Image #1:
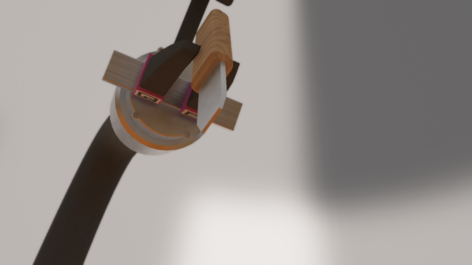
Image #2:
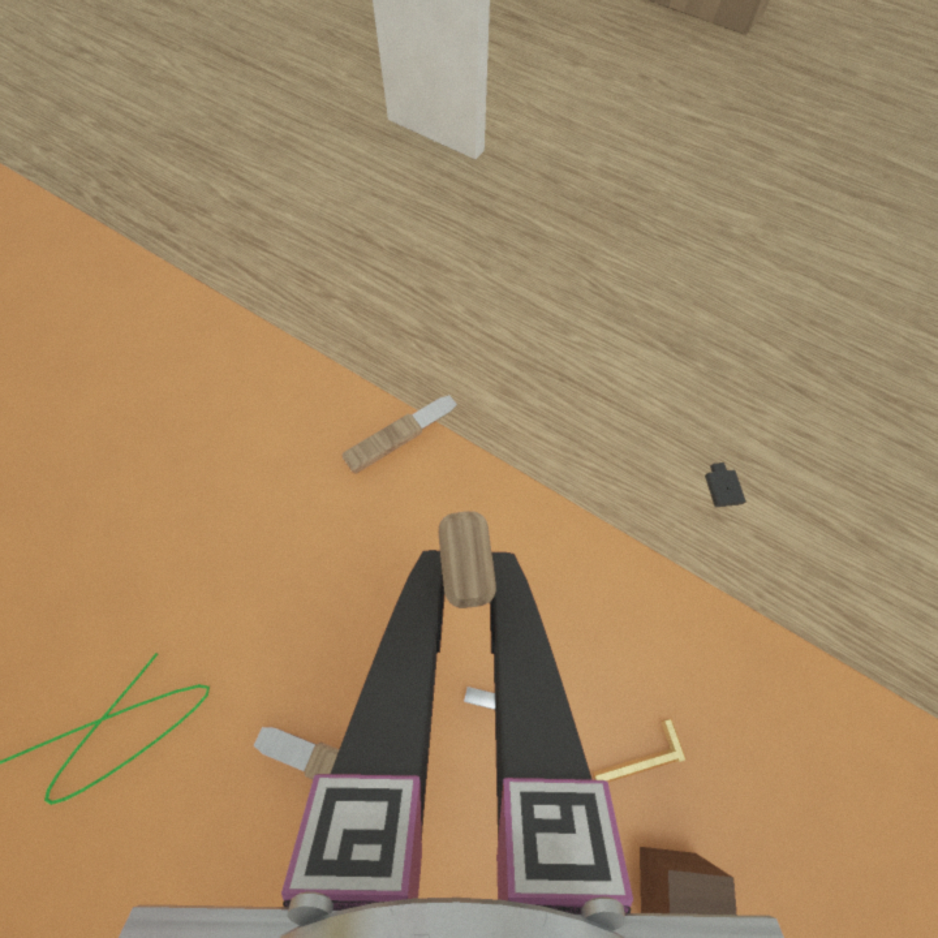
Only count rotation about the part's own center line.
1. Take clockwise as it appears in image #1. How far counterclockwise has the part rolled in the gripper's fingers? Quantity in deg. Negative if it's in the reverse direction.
-9
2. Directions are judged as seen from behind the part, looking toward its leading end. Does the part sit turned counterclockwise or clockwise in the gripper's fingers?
Counterclockwise
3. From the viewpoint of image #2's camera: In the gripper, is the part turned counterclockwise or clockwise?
Counterclockwise
